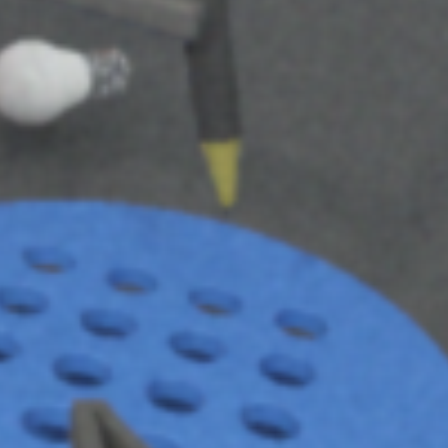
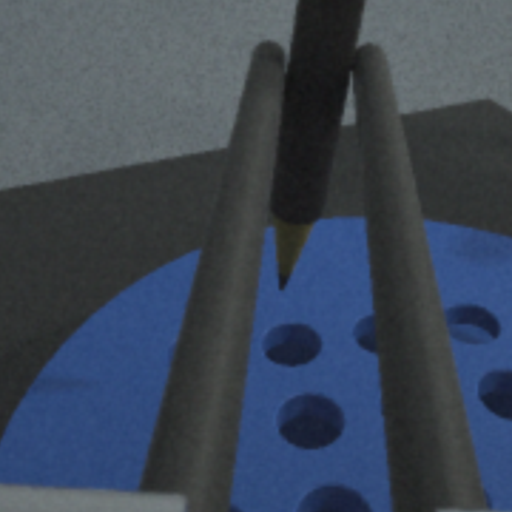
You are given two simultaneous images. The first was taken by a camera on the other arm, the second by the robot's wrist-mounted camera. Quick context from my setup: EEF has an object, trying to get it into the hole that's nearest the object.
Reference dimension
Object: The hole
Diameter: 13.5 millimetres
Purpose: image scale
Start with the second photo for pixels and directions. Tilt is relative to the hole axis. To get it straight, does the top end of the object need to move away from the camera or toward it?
Away

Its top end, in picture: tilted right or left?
right

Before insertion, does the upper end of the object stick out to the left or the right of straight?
right

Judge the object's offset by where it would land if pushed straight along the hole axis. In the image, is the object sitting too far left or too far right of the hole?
Left

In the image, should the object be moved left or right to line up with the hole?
Right

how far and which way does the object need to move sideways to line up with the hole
5.7 mm right
